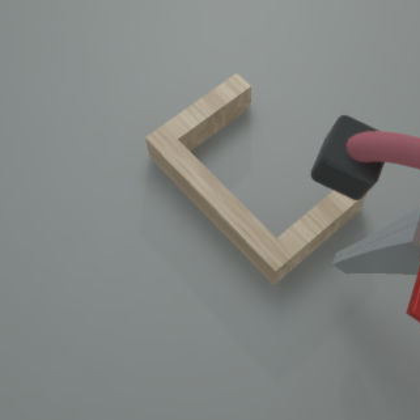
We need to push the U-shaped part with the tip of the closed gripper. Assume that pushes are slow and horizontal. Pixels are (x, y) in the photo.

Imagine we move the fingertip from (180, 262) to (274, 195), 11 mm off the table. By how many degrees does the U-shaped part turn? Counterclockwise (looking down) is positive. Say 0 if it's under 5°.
32
